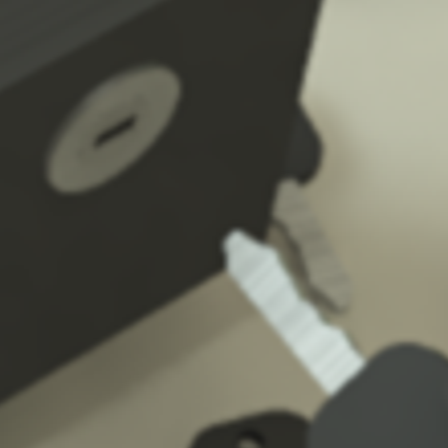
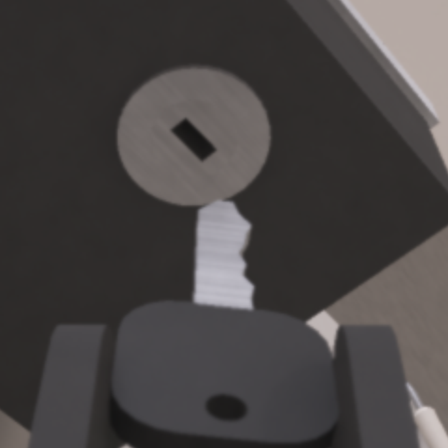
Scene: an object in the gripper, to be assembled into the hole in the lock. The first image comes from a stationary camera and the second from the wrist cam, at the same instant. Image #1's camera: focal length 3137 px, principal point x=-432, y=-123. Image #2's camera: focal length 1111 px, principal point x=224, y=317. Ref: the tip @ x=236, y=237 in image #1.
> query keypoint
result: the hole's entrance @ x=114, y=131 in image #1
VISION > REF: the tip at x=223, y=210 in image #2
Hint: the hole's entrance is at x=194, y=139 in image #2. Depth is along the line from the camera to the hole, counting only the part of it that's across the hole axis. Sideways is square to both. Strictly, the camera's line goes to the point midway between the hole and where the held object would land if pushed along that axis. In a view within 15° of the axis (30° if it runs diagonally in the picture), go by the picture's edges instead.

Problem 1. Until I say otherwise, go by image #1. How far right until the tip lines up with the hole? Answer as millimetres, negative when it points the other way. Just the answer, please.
-1.9
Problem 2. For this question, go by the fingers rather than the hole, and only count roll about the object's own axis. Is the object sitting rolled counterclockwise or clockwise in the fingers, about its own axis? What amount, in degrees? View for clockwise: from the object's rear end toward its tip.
clockwise, 8°
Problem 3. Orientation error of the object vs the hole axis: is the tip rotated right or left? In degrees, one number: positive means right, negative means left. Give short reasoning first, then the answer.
Tip at x=236, y=237
30 mm back along its center line: x=381, y=413
If it were straight, that would be at x=395, y=404
The difference has a component of 16.3 px left
At about 8.13 px/mm, that's 16.3 / 8.13 = 2.0 mm
Its rear end leans asin(2.0 / 30) = 4° that way, so its tip points right
So: 4
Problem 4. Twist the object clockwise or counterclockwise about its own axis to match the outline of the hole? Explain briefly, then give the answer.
Across its tip, its midline runs from x=230, y=242 to x=241, y=232
Matched to the hole, that would run from x=229, y=240 to x=242, y=234
So it's rolled about 42° counterclockwise
So: clockwise
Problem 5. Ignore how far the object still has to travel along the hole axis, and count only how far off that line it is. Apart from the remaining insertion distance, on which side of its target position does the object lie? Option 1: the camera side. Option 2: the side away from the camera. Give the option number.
1
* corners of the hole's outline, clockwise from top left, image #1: x=95, y=136, x=136, y=112, x=133, y=126, x=93, y=149
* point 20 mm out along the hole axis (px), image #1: x=211, y=233
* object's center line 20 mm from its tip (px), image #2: x=223, y=296
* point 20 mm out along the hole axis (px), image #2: x=198, y=212
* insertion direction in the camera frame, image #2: [-0.05, -0.60, 0.80]
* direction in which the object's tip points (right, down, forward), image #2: [0.00, -0.55, 0.83]
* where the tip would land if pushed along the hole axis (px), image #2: x=215, y=122
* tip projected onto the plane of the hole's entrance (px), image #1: x=117, y=113
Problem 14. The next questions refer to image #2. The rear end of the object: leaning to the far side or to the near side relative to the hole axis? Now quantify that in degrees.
near side, 3°
